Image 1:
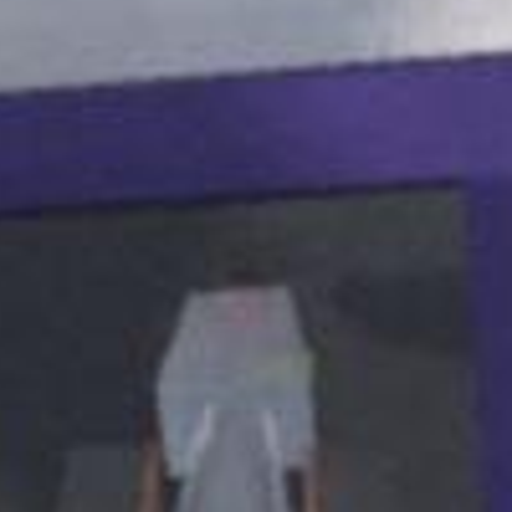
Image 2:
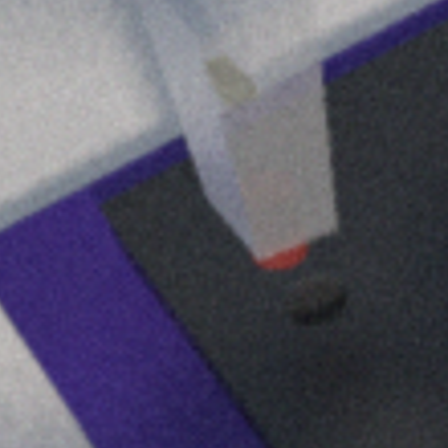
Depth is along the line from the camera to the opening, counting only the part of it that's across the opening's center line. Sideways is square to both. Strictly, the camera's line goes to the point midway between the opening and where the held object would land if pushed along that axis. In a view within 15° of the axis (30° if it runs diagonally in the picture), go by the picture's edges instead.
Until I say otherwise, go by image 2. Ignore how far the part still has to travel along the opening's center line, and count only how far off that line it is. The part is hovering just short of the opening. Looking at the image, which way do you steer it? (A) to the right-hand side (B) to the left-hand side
A

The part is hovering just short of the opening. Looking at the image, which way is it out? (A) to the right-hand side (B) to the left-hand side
B

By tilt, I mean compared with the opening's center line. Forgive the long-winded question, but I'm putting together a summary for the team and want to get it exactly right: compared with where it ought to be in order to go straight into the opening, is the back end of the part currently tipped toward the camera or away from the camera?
Away

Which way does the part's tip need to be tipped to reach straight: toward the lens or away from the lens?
Away from the lens, by 6°.

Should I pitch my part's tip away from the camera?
Yes.

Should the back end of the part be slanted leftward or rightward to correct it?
It should be slanted leftward.
